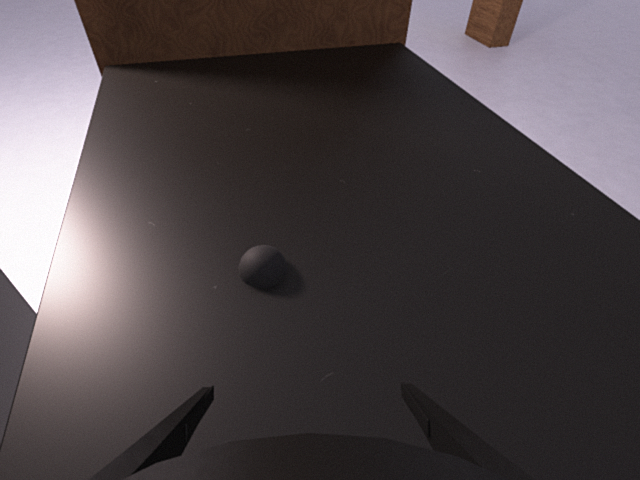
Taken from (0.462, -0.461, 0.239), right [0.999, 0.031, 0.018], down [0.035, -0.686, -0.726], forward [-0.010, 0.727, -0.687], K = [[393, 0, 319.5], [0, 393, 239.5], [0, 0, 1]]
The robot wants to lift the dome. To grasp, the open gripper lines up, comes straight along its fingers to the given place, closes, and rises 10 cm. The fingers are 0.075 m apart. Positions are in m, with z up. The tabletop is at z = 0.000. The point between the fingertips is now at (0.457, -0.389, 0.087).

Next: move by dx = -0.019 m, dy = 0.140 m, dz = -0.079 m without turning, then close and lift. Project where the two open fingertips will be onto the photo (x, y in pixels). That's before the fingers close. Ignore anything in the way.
(247, 267) and (341, 266)

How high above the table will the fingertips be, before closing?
0.008 m

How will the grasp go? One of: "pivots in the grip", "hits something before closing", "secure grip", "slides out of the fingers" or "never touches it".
hits something before closing
